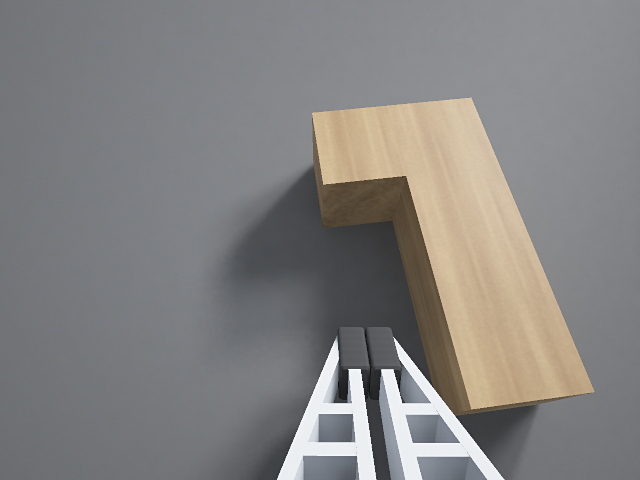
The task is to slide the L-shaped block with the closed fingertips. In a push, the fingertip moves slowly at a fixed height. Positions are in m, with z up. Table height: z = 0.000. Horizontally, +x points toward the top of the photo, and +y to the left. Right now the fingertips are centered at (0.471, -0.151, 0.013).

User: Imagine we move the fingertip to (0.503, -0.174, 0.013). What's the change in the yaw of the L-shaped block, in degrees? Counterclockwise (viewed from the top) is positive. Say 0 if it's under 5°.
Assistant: 23

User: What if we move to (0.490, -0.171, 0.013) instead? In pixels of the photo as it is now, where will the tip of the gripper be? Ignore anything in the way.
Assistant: (437, 267)
